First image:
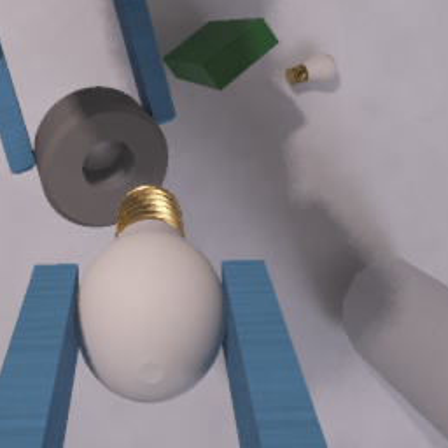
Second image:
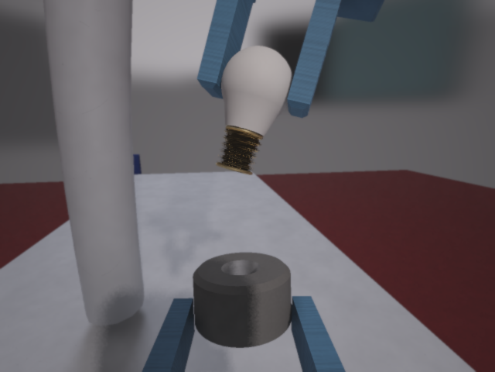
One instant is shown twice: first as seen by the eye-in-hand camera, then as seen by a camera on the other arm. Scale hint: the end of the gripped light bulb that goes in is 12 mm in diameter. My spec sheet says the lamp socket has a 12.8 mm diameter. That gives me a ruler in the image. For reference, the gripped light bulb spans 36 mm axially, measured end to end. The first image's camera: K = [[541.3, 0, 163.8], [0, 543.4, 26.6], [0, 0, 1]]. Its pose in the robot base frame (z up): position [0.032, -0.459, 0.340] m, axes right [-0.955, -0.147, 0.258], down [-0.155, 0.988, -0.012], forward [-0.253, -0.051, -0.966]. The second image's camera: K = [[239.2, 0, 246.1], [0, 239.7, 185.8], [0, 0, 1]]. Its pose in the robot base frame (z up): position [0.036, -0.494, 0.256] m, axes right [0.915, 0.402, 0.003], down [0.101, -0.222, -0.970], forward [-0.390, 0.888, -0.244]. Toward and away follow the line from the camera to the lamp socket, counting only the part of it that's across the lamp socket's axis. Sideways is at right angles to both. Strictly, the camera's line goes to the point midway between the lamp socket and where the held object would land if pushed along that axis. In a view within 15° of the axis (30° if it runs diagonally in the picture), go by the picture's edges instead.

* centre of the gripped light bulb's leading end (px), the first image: (149, 213)
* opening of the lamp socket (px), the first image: (109, 165)
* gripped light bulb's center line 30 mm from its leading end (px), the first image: (150, 337)
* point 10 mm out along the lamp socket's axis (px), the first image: (119, 184)
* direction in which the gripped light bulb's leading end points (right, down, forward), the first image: [-0.03, -0.20, 0.98]
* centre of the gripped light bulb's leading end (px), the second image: (233, 170)
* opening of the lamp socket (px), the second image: (240, 267)
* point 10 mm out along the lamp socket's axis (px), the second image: (239, 236)
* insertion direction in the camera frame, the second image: [0.03, 1.00, 0.05]
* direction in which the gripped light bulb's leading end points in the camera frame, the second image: [-0.27, 0.96, 0.09]
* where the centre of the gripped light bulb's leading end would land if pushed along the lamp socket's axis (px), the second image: (237, 272)
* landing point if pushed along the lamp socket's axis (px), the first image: (108, 148)
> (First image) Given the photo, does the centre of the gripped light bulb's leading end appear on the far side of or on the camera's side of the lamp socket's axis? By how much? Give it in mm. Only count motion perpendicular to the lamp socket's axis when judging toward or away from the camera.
camera's side, 3.9 mm
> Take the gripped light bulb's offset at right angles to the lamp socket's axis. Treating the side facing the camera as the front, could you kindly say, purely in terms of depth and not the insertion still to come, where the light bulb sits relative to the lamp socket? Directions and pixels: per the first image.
In front of it
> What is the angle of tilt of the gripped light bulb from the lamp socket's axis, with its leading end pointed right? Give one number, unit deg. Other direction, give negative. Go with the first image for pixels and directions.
16
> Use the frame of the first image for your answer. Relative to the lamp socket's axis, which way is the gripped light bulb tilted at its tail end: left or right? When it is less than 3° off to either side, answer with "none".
left
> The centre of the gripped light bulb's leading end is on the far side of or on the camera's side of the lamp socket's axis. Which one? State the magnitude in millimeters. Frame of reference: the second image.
camera's side, 4.2 mm
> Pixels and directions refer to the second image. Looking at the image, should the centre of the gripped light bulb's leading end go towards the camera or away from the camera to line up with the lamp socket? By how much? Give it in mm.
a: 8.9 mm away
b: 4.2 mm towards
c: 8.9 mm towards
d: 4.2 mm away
d
